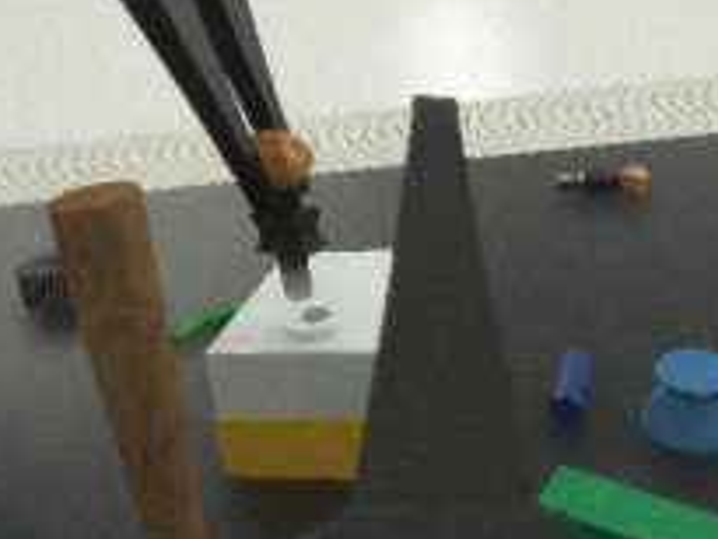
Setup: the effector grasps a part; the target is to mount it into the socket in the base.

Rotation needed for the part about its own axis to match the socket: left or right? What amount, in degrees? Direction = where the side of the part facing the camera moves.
Hard to tell from this view: somewhere between 13° left and 40° right. A closer look or another angle would help.
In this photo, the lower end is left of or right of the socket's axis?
left
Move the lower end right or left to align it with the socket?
right
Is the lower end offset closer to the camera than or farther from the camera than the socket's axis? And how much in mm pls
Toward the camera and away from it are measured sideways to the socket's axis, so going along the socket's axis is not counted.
Hard to tell from this view: somewhere between 8 mm closer and 4 mm farther. A closer look or another angle would help.
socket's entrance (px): (315, 314)
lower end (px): (301, 294)
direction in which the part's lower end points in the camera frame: [0.12, 0.94, 0.31]
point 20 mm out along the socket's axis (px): (306, 264)
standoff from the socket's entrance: 8 mm
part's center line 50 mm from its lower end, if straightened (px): (278, 164)
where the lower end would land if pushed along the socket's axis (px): (304, 315)
